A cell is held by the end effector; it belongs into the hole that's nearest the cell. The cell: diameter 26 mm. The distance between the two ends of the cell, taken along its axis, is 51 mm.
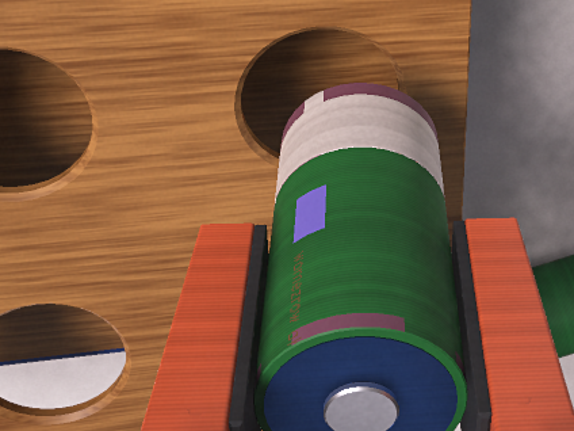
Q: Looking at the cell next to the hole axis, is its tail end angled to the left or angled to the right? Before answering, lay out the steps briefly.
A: Tip at (360, 146)
50 mm back along its center line: (361, 405)
If it were straight, that would be at (409, 377)
The difference has a component of 53.0 px to the left
At about 8.38 px/mm, that's 53.0 / 8.38 = 6.3 mm
Its tail end leans asin(6.3 / 50) = 7° that way, so its tip points to the right
So: left

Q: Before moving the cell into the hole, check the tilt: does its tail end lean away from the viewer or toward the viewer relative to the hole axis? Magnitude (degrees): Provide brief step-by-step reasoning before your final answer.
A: If it were straight, the cell would be seen about 34° from end-on
It's seen about 38° from end-on
Its tail end leans 38 - 34 = 4° away from the viewer, so its tip points toward the viewer
So: away, 4 degrees

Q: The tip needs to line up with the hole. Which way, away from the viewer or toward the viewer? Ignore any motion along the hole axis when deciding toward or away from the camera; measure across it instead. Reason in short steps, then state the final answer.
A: Tip at (360, 146), hole at (321, 103)
Gap along the axis ≈ 13.9 mm
Pushed straight in, it lands at (351, 103)
Its miss has a component of 5.5 px away from the viewer
Scale that way ≈ 4.8 px/mm
Offset = 5.5 / 4.8 = 1.1 mm
So: toward

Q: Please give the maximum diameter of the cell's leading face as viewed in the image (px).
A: 156 px

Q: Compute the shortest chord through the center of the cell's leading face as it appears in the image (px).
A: 123 px

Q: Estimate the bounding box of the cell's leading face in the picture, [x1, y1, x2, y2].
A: [281, 81, 437, 205]

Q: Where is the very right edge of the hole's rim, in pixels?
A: (399, 87)

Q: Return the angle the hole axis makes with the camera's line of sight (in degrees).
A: 31 degrees

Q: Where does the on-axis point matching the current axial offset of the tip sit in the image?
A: (328, 146)
